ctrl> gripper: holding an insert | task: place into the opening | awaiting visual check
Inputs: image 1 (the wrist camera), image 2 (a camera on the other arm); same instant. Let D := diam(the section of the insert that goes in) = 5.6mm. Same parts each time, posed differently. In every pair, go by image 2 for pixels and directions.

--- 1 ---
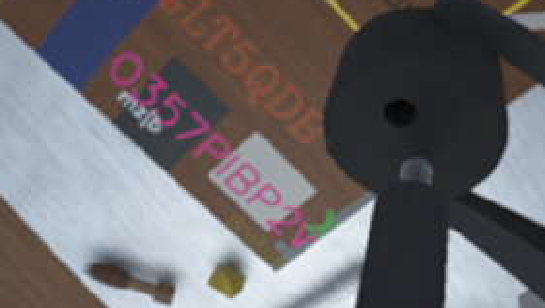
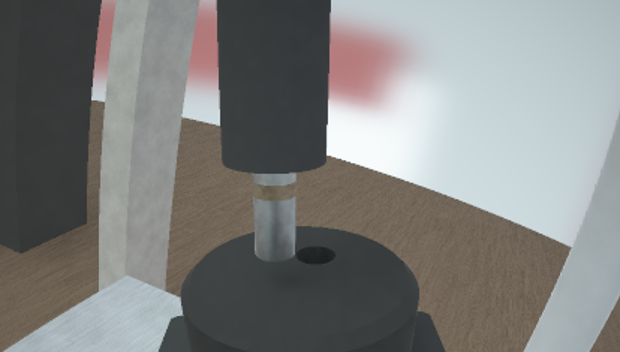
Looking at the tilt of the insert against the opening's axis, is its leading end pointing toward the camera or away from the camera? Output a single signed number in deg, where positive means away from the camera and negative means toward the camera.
-2
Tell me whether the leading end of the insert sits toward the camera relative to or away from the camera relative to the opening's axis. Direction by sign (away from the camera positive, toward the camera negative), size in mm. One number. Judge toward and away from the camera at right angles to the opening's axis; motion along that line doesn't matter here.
-8
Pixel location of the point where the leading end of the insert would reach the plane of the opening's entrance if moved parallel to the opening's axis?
[276, 282]

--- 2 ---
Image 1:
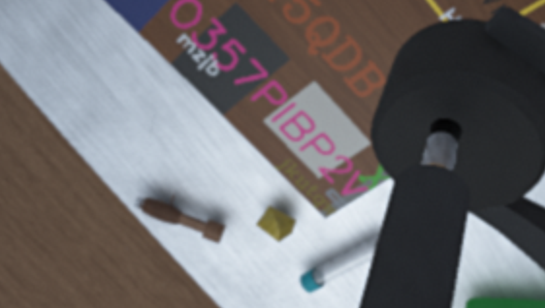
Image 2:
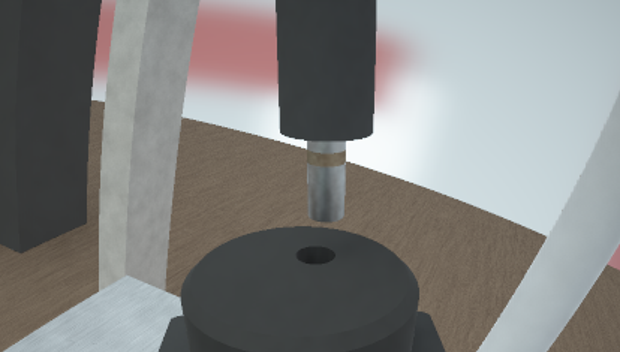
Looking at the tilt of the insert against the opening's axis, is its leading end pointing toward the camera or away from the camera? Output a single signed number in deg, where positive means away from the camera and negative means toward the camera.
0
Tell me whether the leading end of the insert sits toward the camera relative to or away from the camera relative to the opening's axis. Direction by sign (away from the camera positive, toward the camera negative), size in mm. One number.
1
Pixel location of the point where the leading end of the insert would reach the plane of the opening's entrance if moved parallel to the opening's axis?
[325, 252]

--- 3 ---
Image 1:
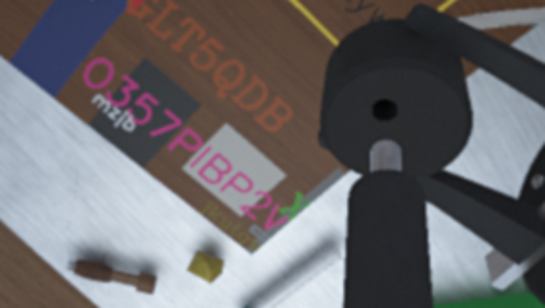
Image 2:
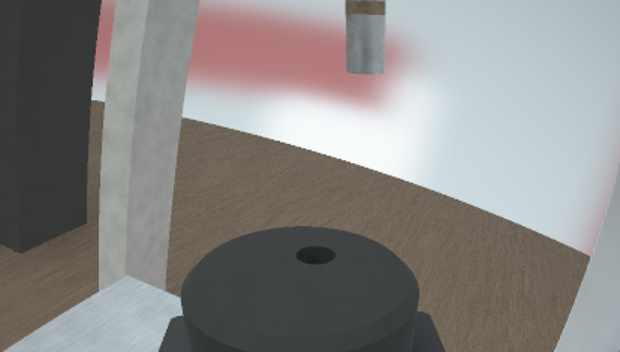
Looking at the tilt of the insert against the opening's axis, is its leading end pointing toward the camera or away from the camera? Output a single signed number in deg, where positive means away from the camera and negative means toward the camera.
0
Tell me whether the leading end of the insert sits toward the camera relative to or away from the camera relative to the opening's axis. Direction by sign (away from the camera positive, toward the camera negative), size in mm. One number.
6
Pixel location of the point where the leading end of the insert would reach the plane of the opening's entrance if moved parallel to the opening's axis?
[359, 241]

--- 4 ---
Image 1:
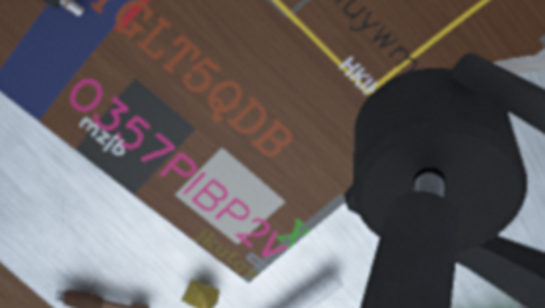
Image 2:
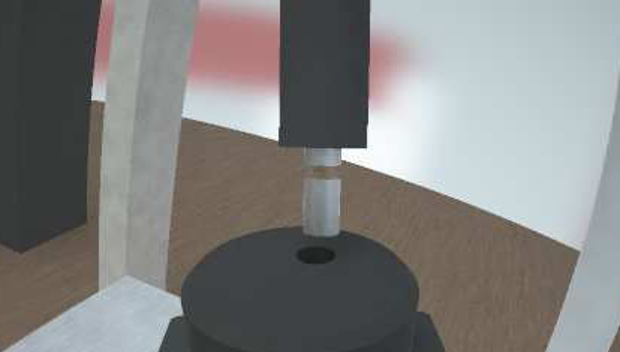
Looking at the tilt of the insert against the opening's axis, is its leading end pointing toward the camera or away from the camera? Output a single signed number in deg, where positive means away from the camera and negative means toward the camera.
-14
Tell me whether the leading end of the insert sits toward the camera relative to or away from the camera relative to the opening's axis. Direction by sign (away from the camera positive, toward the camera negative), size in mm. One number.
1
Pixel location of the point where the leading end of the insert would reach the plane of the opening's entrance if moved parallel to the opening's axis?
[320, 252]
